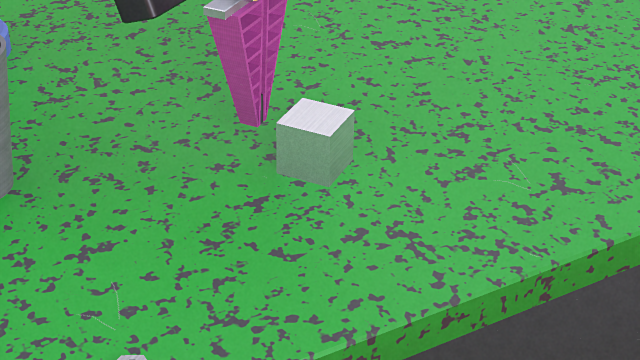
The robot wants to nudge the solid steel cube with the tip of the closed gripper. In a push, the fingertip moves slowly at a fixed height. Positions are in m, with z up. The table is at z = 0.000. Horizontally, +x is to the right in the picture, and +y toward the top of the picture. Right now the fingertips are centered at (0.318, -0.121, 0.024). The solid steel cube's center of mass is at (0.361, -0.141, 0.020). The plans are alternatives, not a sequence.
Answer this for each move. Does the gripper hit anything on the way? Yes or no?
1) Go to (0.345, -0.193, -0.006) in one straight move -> Yes
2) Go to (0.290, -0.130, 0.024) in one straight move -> No
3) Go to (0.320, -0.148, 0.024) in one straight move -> No
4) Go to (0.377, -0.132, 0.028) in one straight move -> Yes
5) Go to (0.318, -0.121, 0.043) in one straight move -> No
